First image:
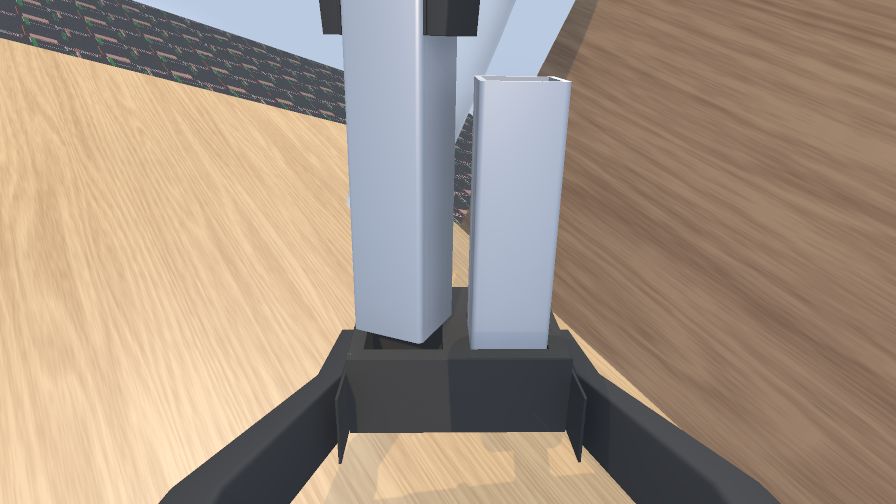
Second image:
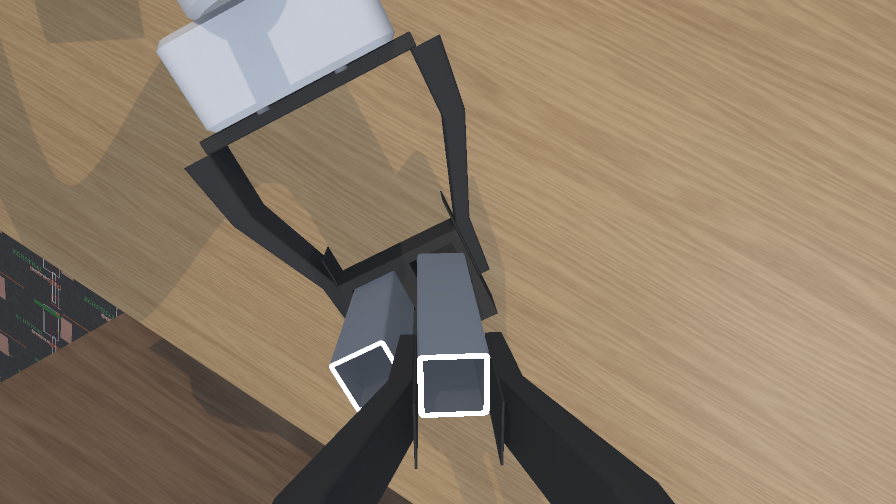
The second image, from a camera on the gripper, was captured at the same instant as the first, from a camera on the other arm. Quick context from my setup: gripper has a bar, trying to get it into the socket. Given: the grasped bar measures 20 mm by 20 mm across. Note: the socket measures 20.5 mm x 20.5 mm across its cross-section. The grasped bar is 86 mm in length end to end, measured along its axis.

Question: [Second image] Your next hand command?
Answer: Roll the bar 25 deg counterclockwise, as seen from its back end. Then push it straight in.
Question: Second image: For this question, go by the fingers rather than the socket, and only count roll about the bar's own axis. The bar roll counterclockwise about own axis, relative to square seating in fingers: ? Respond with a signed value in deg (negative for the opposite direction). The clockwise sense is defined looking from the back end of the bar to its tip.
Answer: 0
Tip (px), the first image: (404, 320)
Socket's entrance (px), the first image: (405, 329)
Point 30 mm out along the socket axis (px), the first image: (403, 226)
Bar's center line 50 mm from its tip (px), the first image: (402, 134)
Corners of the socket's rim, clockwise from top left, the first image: (371, 312), (441, 312), (442, 349), (363, 349)
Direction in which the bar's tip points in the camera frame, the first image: [-0.02, 0.94, 0.34]
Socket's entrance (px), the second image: (440, 273)
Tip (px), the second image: (441, 275)
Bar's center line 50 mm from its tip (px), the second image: (447, 328)
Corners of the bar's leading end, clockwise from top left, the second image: (417, 253), (464, 252), (464, 296), (418, 297)
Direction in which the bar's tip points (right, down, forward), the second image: [-0.05, -0.33, 0.94]
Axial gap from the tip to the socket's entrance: 3 mm
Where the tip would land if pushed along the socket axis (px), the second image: (441, 273)
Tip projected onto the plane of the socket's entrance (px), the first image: (405, 329)
